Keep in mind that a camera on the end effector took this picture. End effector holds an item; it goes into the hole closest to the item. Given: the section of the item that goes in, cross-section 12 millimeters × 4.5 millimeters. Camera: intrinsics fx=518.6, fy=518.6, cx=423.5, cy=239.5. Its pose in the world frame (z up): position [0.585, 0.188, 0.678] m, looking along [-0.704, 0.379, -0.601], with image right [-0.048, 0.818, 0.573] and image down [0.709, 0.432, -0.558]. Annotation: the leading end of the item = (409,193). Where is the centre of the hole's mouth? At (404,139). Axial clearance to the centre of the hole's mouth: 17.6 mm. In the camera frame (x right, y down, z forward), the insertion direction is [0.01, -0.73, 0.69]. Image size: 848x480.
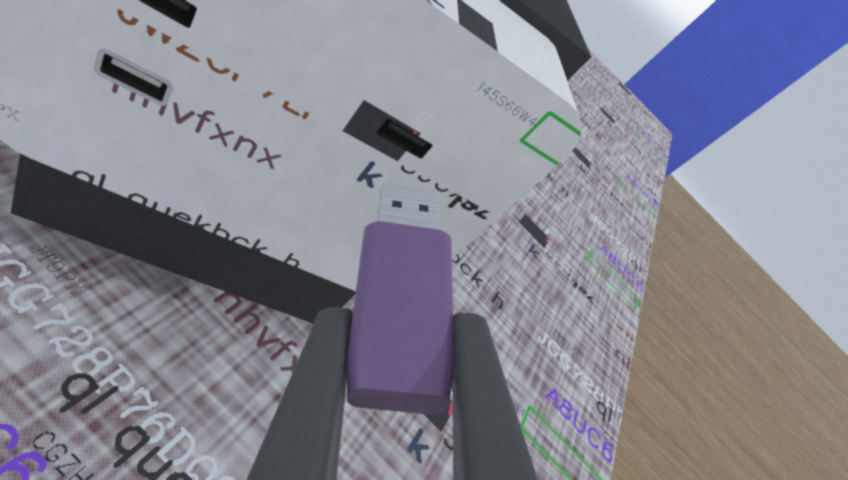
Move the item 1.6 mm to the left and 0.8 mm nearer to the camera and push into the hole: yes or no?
No. Swing the item's rear end 2° nearer to the camera, pivoting on its tip. Turn it 24° clockwise, as seen from its rear end. Then make that move, and push it straight in.
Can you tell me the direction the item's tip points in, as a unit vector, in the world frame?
[-1.00, -0.06, 0.04]
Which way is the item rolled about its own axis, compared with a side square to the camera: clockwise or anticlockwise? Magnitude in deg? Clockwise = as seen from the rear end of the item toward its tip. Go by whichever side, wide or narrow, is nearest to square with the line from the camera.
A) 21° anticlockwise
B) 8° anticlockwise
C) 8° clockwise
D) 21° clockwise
C
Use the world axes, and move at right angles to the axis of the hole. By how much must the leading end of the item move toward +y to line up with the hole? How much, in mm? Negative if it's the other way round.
-1.7
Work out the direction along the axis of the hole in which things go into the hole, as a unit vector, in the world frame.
[-1.00, -0.05, 0.00]
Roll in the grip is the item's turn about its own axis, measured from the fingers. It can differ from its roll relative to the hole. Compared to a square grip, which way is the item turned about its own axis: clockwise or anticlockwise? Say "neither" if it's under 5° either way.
clockwise
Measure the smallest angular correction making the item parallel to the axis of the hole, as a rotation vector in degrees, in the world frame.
[0, -2, -1]
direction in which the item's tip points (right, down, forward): [0.02, -0.75, 0.66]
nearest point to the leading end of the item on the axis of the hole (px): (401,190)
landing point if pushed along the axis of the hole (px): (411,142)
